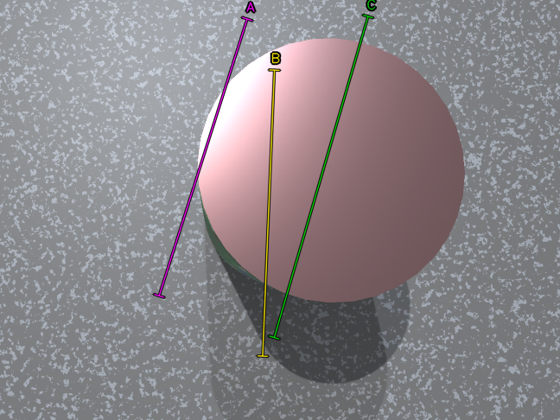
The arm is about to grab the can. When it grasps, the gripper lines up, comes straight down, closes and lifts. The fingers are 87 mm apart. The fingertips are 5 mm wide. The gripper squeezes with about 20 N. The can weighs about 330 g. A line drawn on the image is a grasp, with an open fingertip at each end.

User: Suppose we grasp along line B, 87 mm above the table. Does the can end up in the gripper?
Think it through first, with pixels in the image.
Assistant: Open fingertips: (262, 356) and (274, 70)
Way in: clear.
The fingers overlap it by 35 mm from their tips.
Width at the pads: 63 mm
Once gripped, the pads press on it about 15° from head-on.
Weight: about 330 g
Center of mass: (296, 193), 12 mm horizontally from the middle of where it's gripped
The pads can hold that.
Answer: Yes
